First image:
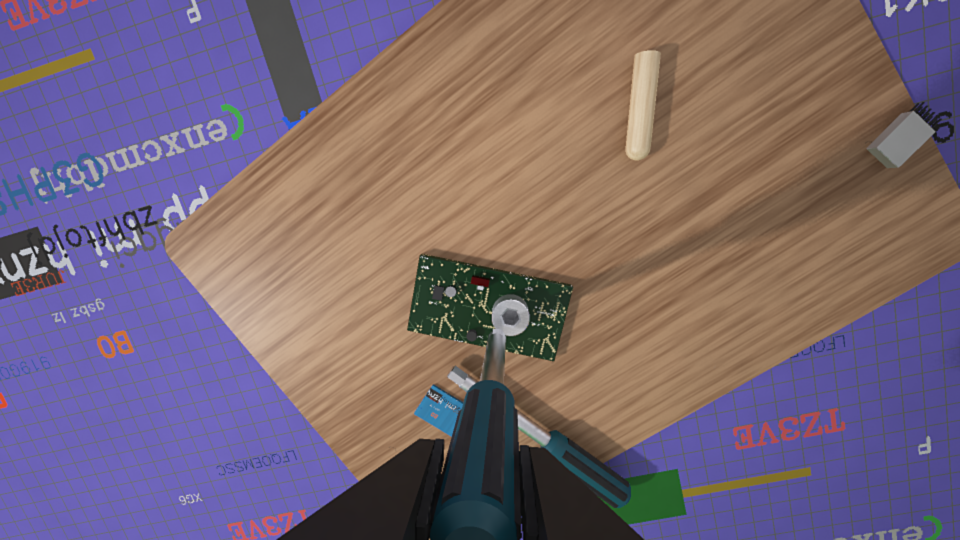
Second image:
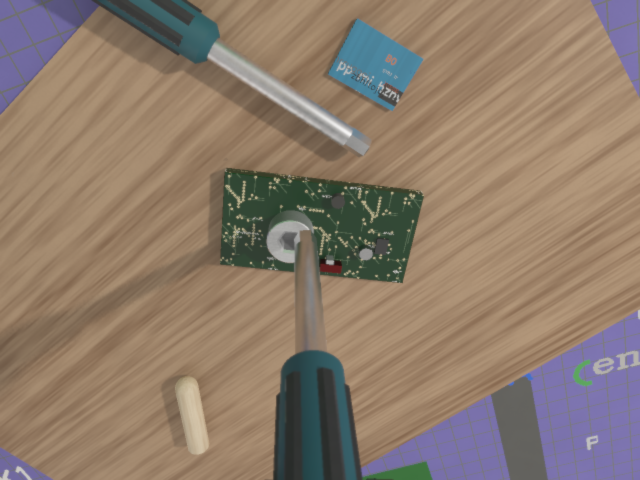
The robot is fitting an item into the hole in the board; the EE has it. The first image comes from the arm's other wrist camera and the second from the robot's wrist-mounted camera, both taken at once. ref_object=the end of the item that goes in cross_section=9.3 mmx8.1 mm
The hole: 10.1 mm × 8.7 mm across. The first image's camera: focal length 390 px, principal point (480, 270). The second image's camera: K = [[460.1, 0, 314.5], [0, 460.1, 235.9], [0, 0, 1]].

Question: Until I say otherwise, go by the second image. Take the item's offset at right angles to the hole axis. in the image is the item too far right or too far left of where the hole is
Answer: too far right

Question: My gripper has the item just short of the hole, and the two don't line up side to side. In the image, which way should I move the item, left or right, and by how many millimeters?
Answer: Left, 6.5 mm

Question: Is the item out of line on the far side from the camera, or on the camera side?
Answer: On the camera side, 7.5 mm.

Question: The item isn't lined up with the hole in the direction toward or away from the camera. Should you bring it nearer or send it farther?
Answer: Farther

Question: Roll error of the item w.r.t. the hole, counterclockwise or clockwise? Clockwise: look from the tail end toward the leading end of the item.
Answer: Counterclockwise

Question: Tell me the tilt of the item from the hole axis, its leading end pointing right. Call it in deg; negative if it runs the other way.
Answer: -1

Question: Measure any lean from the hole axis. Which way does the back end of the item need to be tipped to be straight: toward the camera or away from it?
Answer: The back end needs to be tipped toward the camera.
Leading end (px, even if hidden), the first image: (497, 336)
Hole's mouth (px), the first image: (510, 318)
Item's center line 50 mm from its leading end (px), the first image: (492, 372)
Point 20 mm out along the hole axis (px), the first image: (511, 330)
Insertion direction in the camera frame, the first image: [0.06, -0.19, 0.98]
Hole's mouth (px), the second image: (290, 242)
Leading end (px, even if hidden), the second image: (305, 238)
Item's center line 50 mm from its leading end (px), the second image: (309, 312)
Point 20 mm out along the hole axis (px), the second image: (288, 264)
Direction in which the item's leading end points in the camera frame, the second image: [-0.04, -0.48, 0.88]
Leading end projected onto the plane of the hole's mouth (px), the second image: (305, 227)
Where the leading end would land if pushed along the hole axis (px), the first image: (497, 329)
